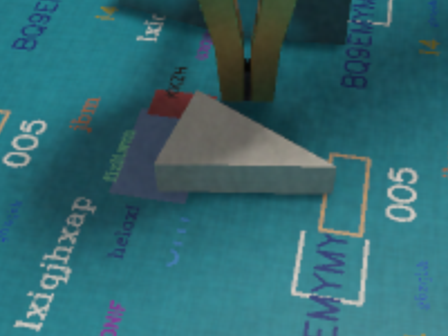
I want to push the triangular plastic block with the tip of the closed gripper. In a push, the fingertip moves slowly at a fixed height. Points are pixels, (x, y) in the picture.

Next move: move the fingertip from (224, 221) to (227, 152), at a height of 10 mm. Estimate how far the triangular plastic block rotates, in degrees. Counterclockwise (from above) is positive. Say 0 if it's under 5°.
0
